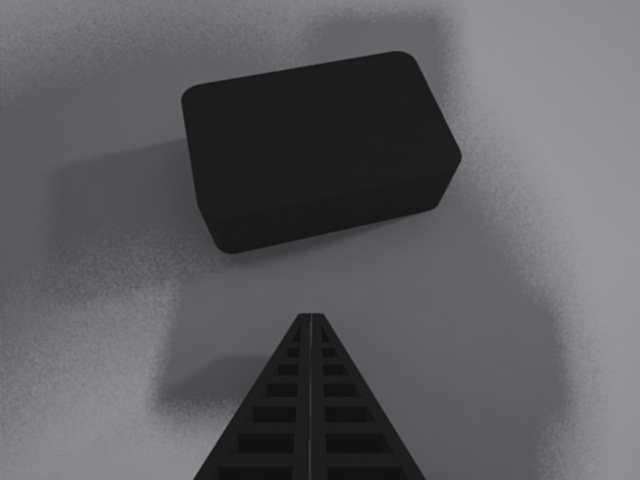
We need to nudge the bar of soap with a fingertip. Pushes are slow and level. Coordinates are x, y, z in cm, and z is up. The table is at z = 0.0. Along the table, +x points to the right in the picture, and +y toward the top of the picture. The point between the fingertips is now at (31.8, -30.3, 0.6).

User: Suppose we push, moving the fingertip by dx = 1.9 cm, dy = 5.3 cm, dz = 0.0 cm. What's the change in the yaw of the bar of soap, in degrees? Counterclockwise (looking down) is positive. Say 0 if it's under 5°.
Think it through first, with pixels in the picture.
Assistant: The push goes from (310, 336) to (368, 182).
In the picture, it goes mostly up.
The center of mass is at (317, 149). Projected to the push's height, it's at (316, 159).
The push's line passes right of the center of mass.
Pushing up, right of the center of mass, turns it counterclockwise.
Answer: 22

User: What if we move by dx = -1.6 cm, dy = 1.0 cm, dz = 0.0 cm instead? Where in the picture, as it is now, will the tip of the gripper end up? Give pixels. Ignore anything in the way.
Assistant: (257, 302)
